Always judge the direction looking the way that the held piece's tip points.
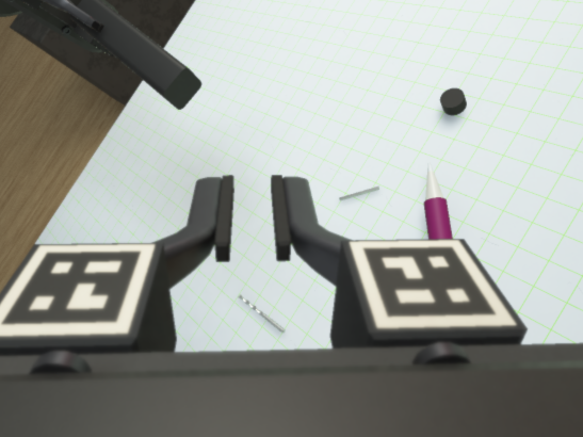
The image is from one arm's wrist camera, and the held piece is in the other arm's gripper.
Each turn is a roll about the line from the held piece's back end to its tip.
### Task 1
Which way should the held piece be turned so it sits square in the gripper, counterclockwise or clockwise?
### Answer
Clockwise
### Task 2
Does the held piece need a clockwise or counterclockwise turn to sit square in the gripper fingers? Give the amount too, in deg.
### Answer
Clockwise, 7°
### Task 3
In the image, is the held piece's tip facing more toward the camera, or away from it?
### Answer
Toward
